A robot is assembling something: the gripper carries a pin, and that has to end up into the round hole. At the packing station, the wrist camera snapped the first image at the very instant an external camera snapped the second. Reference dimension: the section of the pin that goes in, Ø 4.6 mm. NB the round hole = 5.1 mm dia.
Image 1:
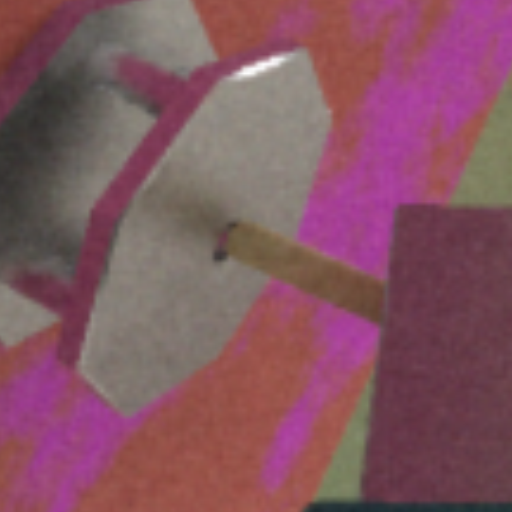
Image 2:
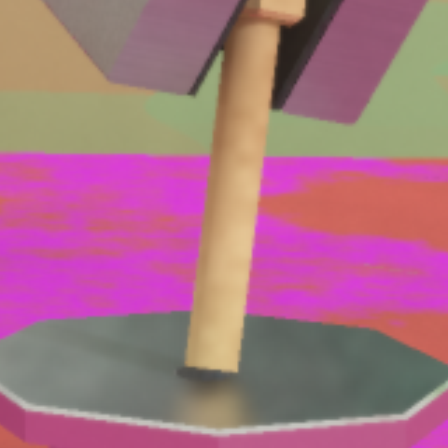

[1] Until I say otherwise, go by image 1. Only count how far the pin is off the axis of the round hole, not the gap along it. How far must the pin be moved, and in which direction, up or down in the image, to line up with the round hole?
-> 1 mm down
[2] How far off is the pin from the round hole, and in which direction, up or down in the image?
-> 1 mm up
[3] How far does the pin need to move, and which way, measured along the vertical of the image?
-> 1 mm toward the bottom
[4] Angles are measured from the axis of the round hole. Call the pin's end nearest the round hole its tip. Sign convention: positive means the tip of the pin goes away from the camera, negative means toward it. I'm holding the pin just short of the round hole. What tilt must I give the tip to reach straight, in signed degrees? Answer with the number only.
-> -13.4
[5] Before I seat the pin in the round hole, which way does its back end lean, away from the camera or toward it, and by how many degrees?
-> Toward the camera, by 13.4 degrees.
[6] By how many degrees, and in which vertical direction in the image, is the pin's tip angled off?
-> 3.3° down
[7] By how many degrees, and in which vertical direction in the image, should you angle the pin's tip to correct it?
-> 3.3° up
